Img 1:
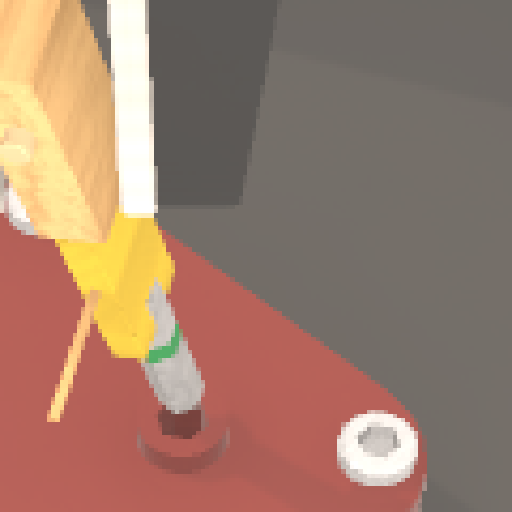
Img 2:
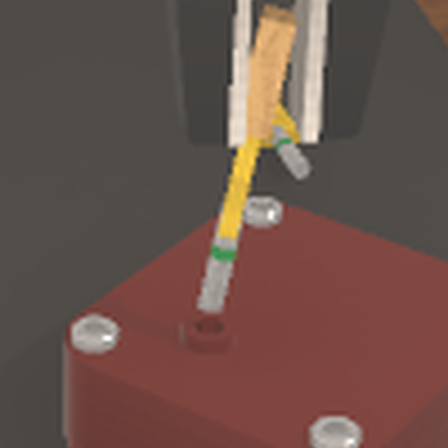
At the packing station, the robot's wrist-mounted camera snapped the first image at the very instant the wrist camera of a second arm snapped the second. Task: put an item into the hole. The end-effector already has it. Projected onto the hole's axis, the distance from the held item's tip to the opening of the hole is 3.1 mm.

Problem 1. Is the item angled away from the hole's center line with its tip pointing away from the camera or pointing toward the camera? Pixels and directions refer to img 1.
away
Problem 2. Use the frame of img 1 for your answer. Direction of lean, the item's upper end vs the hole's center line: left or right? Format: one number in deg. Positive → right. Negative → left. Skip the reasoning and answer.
-12
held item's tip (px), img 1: [182, 393]
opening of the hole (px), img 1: [182, 418]
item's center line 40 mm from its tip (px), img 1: [21, 45]
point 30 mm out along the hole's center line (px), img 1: [174, 132]
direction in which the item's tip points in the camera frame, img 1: [0.21, 0.37, 0.90]
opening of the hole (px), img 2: [209, 326]
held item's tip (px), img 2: [209, 307]
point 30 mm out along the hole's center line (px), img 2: [216, 131]
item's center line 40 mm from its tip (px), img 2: [277, 28]
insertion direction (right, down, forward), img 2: [-0.06, 0.87, 0.49]
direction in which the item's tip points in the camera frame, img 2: [-0.24, 0.92, 0.31]
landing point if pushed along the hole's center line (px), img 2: [209, 326]
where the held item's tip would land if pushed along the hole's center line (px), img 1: [182, 418]
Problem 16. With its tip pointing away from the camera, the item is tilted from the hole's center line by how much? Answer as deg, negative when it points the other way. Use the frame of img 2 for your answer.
-10
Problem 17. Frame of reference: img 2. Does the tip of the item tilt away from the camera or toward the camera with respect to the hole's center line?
toward
